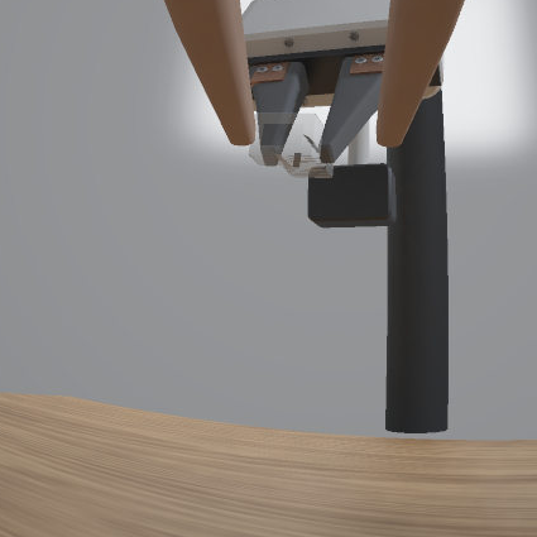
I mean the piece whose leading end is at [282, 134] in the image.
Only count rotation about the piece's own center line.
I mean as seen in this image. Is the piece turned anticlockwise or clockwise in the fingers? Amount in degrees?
4° clockwise
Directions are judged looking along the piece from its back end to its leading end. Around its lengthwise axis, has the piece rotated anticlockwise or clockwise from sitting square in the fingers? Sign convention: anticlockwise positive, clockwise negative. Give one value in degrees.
+4
